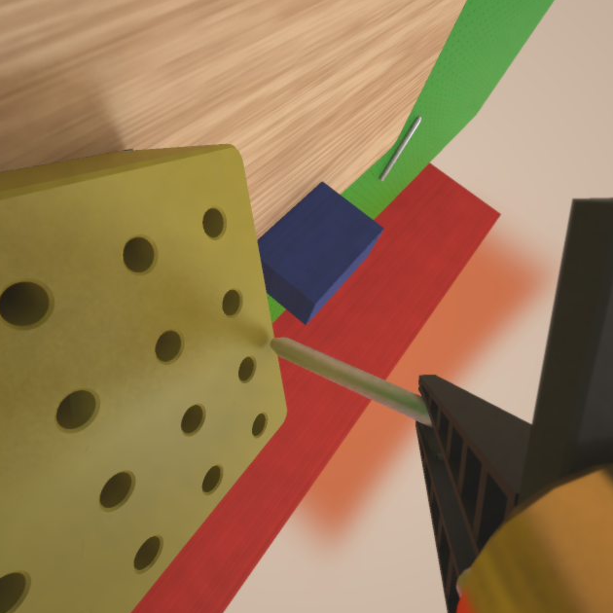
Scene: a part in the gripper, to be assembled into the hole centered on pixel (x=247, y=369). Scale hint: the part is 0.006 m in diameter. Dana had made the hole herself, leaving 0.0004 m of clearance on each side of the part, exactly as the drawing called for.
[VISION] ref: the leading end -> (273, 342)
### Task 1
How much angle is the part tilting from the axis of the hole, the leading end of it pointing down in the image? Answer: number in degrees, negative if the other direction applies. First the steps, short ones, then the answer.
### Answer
Leading end at (273, 342)
30 mm back along its center line: (364, 383)
If it were straight, that would be at (367, 364)
The difference has a component of 19.0 px down in the image
At about 3.84 px/mm, that's 19.0 / 3.84 = 4.9 mm
Its rear end leans asin(4.9 / 30) = 9° that way, so its leading end points up in the image
Answer: -9
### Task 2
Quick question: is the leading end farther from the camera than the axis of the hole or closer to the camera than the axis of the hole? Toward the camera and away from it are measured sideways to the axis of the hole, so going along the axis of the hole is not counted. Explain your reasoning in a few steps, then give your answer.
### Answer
Leading end at (273, 342), hole at (247, 369)
Gap along the axis ≈ 1.9 mm
Pushed straight in, it lands at (267, 341)
Its miss has a component of 11.8 px farther from the camera
Scale that way ≈ 1.96 px/mm
Offset = 11.8 / 1.96 = 6.0 mm
Answer: Farther
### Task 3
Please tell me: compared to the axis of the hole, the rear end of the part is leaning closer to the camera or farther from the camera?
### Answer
Farther
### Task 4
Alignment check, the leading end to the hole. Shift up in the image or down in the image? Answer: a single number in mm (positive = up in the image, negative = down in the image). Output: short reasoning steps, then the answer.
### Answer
Leading end at (273, 342), hole at (247, 369)
Gap along the axis ≈ 1.9 mm
Pushed straight in, it lands at (267, 341)
Its miss has a component of 32.3 px up in the image
Scale that way ≈ 3.48 px/mm
Offset = 32.3 / 3.48 = 9.3 mm
Answer: -9.3
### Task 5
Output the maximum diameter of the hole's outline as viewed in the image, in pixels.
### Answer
25 px
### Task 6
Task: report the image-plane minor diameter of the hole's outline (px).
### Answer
14 px
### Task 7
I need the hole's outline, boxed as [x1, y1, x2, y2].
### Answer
[239, 357, 255, 381]
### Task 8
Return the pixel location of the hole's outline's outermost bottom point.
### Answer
(244, 381)
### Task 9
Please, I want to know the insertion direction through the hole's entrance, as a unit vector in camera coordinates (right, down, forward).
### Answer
[-0.86, -0.14, 0.48]
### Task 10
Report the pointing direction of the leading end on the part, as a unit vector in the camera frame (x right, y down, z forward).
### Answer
[-0.85, -0.32, 0.41]
